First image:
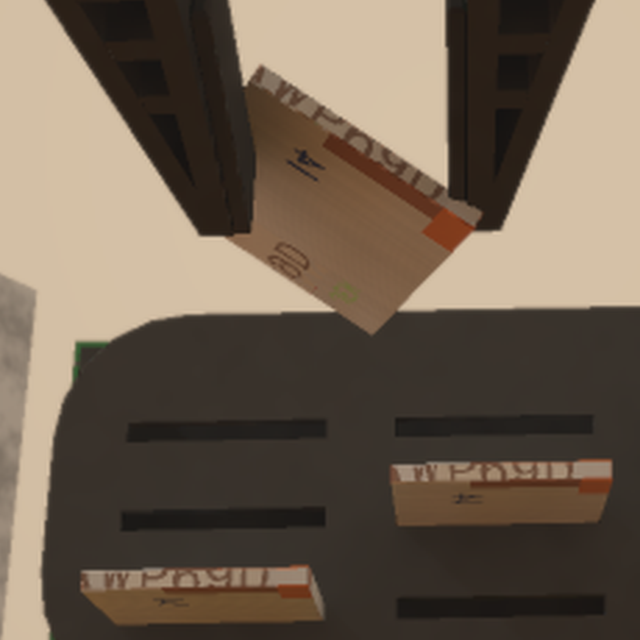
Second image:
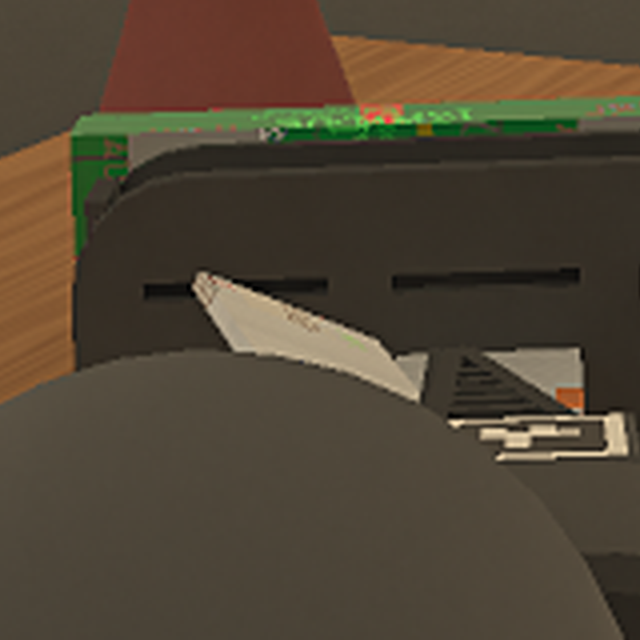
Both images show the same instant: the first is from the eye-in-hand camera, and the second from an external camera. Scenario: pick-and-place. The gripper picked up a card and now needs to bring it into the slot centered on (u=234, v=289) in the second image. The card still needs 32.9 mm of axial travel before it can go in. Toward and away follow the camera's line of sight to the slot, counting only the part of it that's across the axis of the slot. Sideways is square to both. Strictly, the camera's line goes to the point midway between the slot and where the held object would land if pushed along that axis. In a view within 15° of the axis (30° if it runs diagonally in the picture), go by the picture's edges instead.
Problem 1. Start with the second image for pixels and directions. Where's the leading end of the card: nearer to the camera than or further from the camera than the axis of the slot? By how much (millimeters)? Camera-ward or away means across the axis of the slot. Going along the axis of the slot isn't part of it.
11 mm nearer
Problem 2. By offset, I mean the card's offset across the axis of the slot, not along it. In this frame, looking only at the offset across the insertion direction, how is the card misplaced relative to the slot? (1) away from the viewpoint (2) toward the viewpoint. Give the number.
2
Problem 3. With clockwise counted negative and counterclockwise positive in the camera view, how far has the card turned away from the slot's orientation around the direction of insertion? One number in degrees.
-29°
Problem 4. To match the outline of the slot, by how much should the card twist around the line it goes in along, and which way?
Anticlockwise, 29°.
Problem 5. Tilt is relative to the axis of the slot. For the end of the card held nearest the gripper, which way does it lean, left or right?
right
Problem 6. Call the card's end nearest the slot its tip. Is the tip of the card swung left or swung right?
It's swung left.
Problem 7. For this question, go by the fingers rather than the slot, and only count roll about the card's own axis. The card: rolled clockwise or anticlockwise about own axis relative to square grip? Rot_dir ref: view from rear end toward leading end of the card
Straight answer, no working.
clockwise
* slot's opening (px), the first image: (227, 430)
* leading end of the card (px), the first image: (282, 265)
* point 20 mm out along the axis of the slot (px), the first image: (204, 379)
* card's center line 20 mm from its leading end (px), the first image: (332, 196)
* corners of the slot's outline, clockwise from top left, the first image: (128, 422), (327, 418), (326, 438), (126, 442)
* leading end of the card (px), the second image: (285, 313)
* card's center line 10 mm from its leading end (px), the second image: (307, 343)
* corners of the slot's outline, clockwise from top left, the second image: (140, 284), (328, 277), (328, 295), (141, 302)
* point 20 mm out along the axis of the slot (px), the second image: (217, 344)
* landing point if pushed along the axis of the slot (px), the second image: (307, 226)
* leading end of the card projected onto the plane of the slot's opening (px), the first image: (308, 365)
